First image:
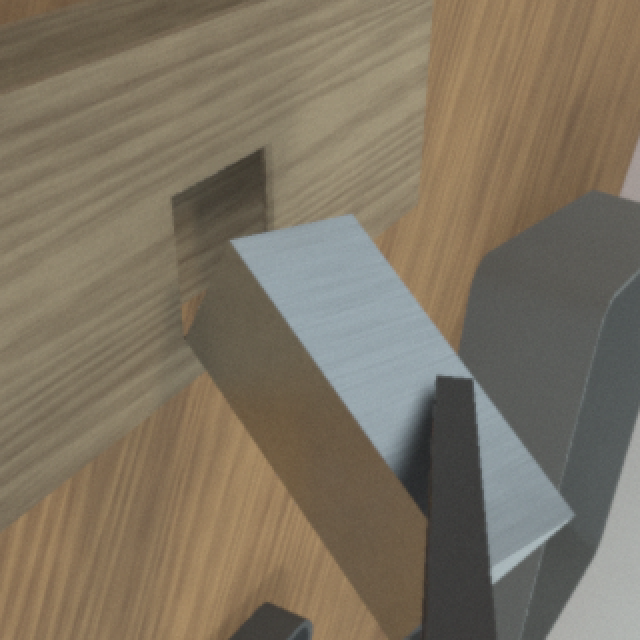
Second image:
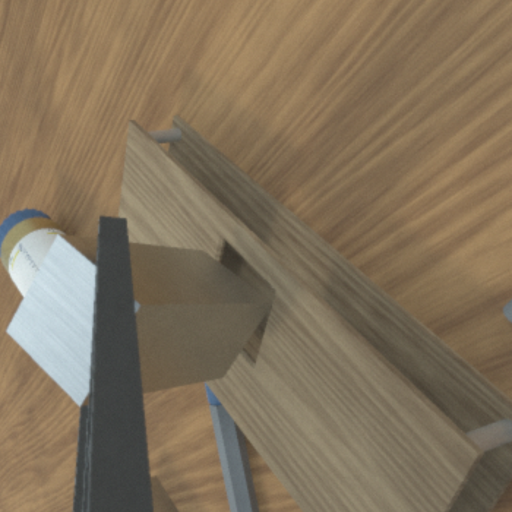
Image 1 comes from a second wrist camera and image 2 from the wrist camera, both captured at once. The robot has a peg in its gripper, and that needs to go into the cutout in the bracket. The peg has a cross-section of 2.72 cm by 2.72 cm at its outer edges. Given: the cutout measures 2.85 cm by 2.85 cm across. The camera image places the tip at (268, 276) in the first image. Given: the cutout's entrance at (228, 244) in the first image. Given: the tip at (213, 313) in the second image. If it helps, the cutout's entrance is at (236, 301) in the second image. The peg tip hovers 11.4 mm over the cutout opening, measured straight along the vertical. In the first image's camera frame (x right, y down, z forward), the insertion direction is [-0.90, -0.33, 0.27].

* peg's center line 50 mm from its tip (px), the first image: (423, 495)
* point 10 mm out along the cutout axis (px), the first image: (274, 259)
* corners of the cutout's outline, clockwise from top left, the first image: (175, 200), (269, 147), (272, 280), (188, 342)
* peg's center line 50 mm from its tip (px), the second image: (116, 317)
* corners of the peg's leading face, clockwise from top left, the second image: (203, 250), (273, 303), (223, 377), (159, 322)
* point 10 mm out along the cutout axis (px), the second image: (209, 307)
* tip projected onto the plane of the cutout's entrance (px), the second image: (245, 306)
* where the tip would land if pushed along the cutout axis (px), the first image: (215, 259)

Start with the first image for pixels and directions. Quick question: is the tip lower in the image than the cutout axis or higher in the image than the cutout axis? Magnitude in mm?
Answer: lower, 3.4 mm

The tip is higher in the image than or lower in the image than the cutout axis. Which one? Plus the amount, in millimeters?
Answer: lower, 3.4 mm

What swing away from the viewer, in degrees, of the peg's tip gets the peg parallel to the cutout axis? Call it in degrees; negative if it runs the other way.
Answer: -1.7

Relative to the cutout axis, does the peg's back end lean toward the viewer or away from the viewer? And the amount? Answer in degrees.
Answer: toward, 1.7°

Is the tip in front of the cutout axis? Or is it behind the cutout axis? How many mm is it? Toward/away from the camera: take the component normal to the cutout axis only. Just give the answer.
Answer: in front, 2.8 mm

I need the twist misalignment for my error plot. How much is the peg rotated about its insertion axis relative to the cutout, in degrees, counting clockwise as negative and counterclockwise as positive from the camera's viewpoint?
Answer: -1.7°

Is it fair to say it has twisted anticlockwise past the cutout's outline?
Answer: No

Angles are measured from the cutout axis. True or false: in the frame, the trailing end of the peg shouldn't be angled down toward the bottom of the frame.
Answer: True

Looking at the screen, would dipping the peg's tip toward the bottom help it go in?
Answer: Yes
